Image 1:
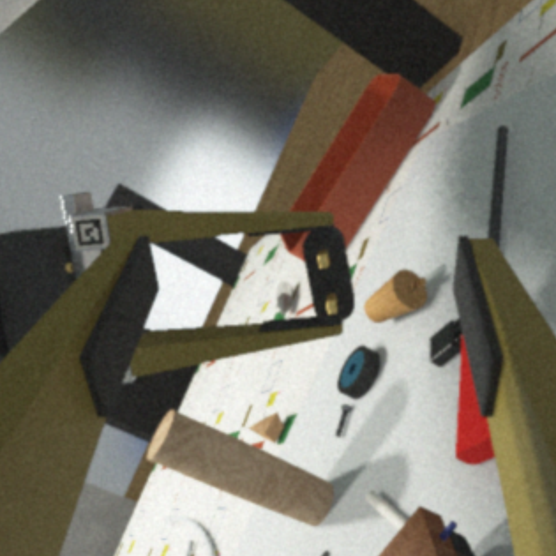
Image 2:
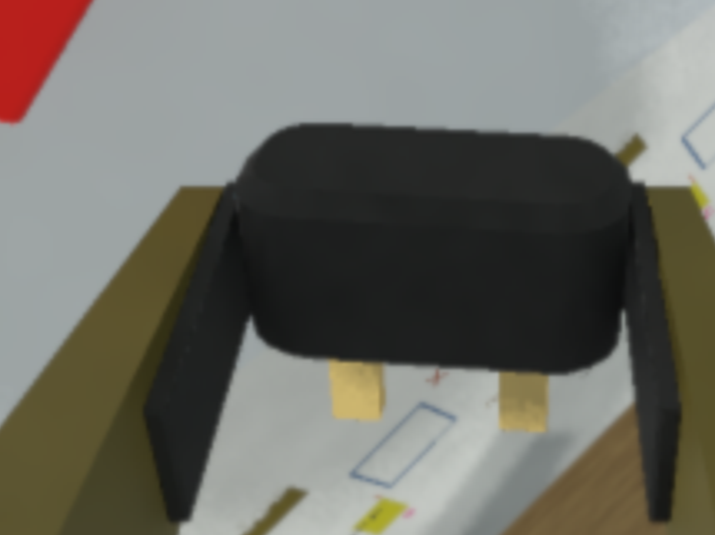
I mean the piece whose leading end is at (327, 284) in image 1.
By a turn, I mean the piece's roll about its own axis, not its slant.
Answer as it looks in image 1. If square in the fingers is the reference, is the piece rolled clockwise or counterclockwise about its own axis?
counterclockwise

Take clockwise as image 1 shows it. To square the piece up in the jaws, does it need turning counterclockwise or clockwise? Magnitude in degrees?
clockwise, 5°
